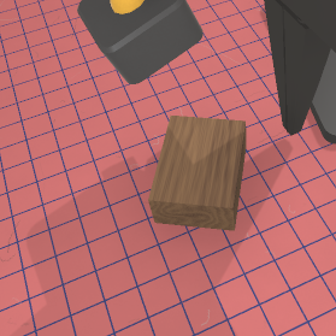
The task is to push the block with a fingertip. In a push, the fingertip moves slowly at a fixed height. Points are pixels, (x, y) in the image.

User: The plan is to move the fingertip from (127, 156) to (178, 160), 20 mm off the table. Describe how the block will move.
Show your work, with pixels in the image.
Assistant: In the image, it goes mostly right.
The center of mass is at (201, 170). Projected to the push's height, it's at (200, 162).
The push's line passes through the center of mass.
Pushing right, through the center of mass, slides it with almost no turn.
Answer: It slides along with almost no turn.
